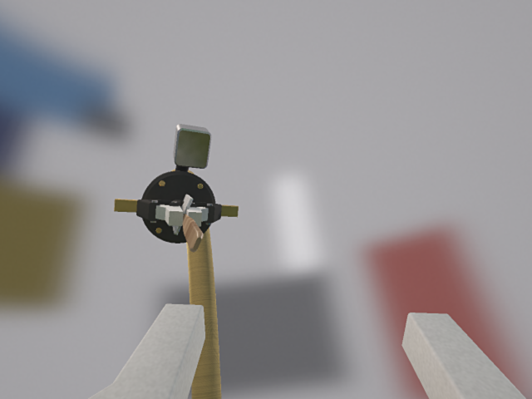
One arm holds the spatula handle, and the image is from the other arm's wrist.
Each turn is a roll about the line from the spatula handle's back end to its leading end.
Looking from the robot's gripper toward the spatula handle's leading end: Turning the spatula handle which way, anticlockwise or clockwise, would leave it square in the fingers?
Clockwise
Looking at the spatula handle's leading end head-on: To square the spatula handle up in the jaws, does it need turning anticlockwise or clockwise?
Anticlockwise
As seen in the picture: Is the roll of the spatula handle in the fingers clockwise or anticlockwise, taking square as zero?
Clockwise
